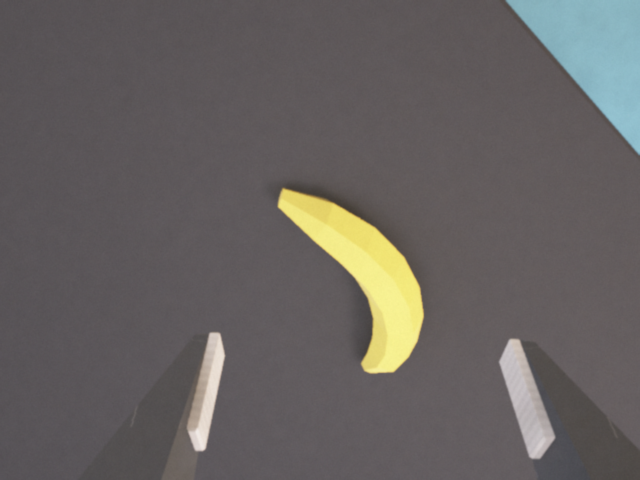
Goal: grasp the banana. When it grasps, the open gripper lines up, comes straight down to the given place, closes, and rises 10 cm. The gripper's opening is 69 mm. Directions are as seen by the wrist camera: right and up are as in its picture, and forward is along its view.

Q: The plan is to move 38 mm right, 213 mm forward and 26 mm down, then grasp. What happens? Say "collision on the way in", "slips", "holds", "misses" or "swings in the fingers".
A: holds

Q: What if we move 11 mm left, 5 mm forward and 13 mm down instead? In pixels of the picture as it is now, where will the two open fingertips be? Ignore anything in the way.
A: (185, 390) and (454, 397)

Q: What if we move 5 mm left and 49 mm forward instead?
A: (238, 312) and (434, 316)
